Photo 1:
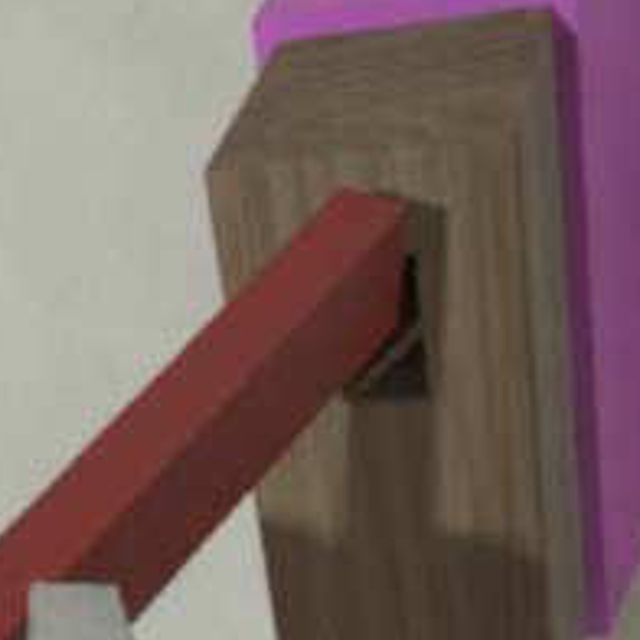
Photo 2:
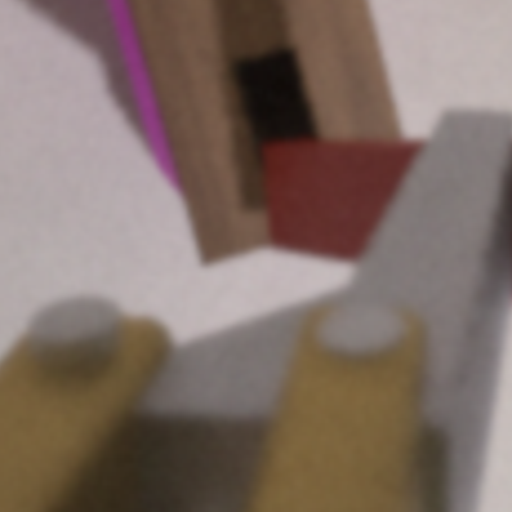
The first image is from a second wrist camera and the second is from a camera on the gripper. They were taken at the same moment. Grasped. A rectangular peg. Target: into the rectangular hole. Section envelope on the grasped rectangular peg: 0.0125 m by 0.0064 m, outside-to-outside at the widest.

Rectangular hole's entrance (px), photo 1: (377, 332)
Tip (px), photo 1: (369, 257)
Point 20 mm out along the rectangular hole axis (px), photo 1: (345, 430)
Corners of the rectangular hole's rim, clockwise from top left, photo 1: (325, 264), (414, 255), (428, 398), (342, 404)
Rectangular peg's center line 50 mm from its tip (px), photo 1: (59, 591)
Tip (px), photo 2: (291, 194)
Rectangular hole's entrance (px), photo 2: (277, 109)
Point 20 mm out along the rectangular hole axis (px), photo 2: (285, 143)
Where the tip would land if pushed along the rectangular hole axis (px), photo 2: (289, 183)
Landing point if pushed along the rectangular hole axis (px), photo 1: (377, 233)

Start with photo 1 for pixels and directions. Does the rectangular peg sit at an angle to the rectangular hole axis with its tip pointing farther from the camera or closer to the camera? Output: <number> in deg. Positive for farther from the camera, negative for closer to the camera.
-14

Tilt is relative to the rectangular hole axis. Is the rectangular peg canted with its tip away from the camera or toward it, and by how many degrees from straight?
Tip toward the camera, 14°

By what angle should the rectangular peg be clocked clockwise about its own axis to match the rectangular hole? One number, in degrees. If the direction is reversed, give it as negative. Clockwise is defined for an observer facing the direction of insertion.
-14

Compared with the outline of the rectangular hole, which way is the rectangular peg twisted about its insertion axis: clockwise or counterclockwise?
It's twisted clockwise.

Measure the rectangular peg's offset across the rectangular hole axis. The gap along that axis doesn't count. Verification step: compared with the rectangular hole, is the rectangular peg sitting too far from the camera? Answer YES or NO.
NO

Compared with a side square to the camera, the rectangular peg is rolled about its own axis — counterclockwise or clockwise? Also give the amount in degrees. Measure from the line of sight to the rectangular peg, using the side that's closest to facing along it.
Counterclockwise, 32 deg

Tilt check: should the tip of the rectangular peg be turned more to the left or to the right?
left

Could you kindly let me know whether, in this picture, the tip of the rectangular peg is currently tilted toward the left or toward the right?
The tip is tilted toward the right.
